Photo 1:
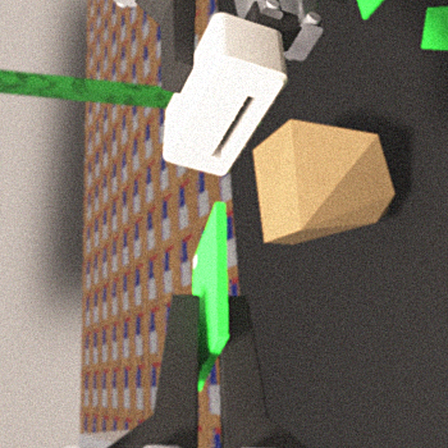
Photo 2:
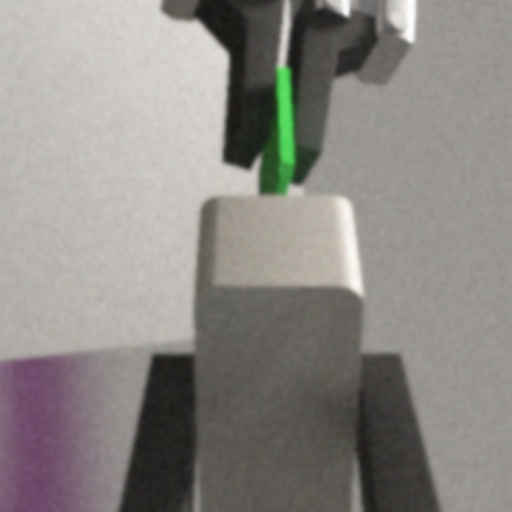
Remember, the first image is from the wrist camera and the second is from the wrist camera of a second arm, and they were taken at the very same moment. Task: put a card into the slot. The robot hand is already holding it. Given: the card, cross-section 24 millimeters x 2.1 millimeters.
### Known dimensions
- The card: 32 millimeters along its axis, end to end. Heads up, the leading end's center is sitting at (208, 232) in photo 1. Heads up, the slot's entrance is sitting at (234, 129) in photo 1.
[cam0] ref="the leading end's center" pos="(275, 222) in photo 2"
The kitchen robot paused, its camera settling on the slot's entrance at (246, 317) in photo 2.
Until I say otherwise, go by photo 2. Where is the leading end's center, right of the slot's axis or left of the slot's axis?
Right
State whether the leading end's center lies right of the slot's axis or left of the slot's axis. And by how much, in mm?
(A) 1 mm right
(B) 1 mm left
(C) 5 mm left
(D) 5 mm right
D
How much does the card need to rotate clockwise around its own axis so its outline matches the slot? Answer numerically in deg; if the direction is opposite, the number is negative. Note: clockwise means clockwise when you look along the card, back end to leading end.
9
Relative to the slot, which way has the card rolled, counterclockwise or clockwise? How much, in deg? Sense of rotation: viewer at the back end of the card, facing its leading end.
Counterclockwise, 9 deg
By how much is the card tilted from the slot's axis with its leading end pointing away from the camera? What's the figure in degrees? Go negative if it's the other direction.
0
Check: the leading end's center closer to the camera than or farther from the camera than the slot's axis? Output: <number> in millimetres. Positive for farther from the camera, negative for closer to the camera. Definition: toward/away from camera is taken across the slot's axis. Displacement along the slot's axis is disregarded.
6
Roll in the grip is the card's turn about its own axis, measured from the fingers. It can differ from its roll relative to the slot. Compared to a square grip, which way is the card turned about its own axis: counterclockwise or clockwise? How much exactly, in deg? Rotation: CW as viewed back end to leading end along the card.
Clockwise, 12 deg
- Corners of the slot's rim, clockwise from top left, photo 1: (248, 96), (259, 99), (221, 159), (211, 157)
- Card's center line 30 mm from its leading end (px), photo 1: (208, 356)
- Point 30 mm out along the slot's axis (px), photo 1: (237, 222)
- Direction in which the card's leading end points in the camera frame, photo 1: [0.02, -0.66, 0.75]
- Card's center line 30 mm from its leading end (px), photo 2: (273, 125)
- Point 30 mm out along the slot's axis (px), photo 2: (247, 190)
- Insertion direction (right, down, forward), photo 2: [0.00, 0.44, -0.90]
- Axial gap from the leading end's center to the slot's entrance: 30 mm
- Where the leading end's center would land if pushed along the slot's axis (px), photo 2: (279, 351)
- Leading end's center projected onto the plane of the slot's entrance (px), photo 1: (209, 140)
